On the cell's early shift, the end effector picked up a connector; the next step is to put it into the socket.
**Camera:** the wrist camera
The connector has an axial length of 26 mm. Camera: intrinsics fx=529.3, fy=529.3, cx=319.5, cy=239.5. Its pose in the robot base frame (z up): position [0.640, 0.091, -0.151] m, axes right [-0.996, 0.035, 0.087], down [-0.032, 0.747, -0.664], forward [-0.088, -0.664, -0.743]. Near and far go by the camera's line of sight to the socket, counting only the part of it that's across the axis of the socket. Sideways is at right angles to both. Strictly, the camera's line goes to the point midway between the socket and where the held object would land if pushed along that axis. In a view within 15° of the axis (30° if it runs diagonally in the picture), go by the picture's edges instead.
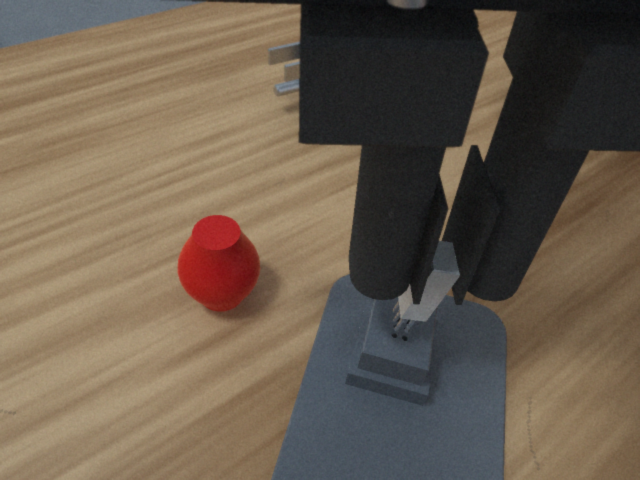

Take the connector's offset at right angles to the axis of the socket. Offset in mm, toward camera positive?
1.0 mm
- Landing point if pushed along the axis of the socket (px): [396, 330]
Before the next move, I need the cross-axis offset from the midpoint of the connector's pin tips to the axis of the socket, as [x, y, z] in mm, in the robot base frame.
[-1.3, -0.5, 0.0]
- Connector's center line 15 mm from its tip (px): [423, 286]
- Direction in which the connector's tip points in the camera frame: [-0.23, 0.63, 0.74]
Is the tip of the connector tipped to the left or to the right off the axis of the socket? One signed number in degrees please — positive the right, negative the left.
-8
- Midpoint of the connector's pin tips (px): [399, 320]
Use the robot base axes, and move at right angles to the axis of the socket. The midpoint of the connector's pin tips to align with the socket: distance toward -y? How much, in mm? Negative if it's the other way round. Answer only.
0.5
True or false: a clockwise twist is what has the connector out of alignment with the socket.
False
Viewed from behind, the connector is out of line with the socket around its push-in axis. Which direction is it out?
Counterclockwise
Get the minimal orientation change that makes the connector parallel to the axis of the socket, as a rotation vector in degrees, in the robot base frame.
[2, 8, 0]
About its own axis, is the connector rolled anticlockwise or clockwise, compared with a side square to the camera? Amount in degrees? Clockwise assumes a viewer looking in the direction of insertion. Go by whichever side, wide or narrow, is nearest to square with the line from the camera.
34° anticlockwise
